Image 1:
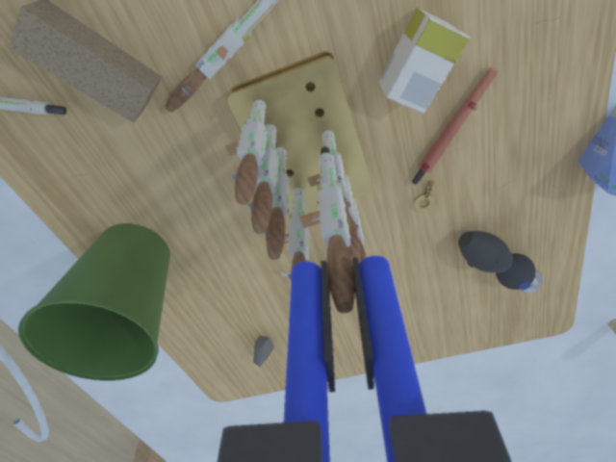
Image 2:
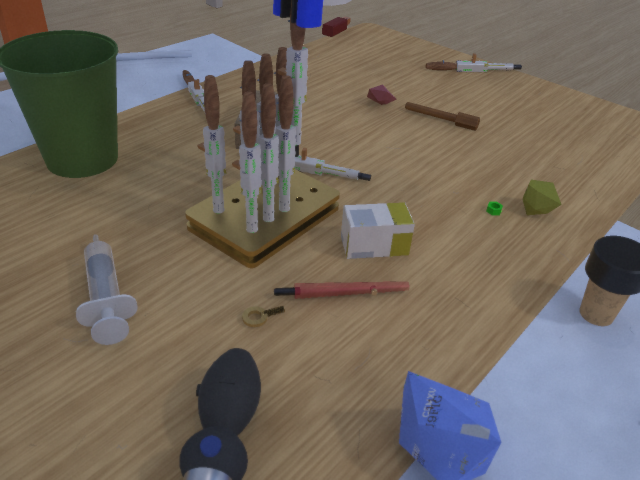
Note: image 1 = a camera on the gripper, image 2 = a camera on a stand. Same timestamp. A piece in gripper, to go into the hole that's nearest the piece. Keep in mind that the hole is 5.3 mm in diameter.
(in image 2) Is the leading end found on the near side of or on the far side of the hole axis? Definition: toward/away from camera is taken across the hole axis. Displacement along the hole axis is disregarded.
near side

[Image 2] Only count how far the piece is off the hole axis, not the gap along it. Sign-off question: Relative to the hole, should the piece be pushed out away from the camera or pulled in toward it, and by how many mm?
Out away from the camera, 3 mm
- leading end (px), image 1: (325, 150)
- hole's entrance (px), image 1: (319, 112)
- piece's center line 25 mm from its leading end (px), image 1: (328, 177)
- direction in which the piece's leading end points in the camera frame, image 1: [-0.03, -0.63, 0.78]
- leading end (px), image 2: (295, 155)
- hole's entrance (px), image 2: (299, 199)
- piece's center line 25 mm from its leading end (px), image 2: (295, 118)
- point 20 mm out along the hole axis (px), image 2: (300, 173)
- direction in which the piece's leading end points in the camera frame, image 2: [-0.04, 0.78, 0.62]
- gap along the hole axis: 35 mm
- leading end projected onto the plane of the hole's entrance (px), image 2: (293, 201)
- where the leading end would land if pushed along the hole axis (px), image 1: (321, 121)
